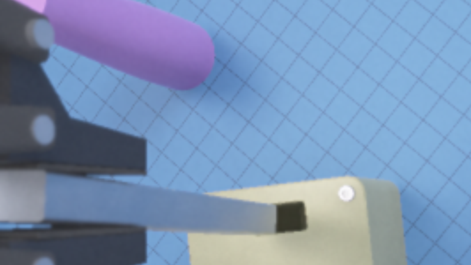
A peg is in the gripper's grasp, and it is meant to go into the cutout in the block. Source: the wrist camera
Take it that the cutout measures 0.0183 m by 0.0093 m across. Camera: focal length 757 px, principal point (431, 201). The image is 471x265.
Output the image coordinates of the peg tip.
(247, 219)
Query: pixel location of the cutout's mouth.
(278, 218)
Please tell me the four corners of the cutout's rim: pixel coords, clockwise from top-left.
(250, 207), (304, 200), (307, 230), (253, 236)
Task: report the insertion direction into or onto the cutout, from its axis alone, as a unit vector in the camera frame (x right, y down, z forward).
[0.20, 0.00, 0.98]
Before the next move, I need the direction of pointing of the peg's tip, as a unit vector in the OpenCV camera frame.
[0.22, 0.07, 0.97]
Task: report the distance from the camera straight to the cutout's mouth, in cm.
24.4 cm
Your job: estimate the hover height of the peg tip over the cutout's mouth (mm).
22
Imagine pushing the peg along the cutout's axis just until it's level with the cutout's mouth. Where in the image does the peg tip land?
(278, 217)
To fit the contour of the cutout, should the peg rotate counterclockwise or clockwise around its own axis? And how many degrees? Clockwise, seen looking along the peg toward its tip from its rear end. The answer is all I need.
6° counterclockwise
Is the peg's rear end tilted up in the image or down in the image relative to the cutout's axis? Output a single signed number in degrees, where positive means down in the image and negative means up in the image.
-4
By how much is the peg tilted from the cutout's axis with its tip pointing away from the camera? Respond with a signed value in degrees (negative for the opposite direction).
0
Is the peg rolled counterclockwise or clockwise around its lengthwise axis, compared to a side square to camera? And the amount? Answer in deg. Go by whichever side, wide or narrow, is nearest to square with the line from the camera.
5° counterclockwise
